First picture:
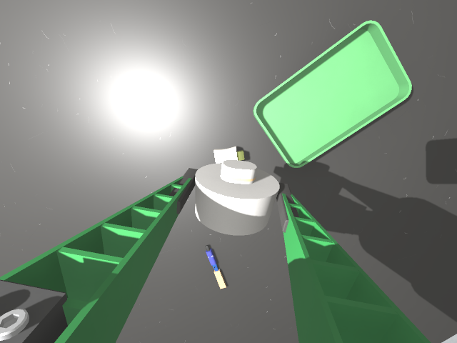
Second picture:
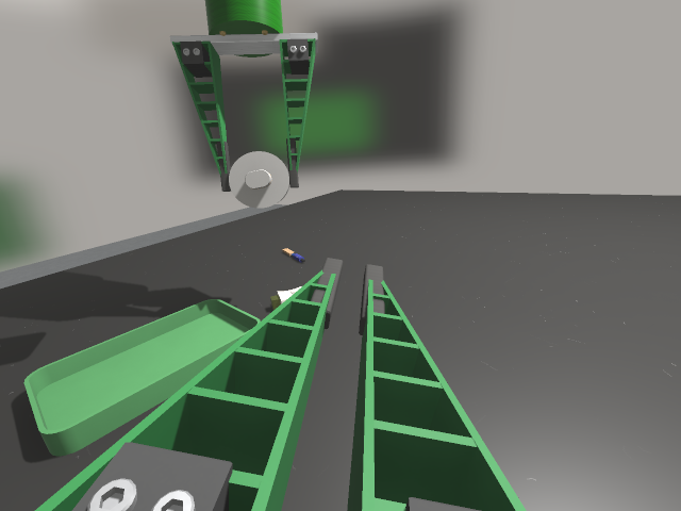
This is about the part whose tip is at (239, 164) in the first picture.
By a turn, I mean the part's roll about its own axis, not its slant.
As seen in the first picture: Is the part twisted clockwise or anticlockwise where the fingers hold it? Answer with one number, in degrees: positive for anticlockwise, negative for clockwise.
8
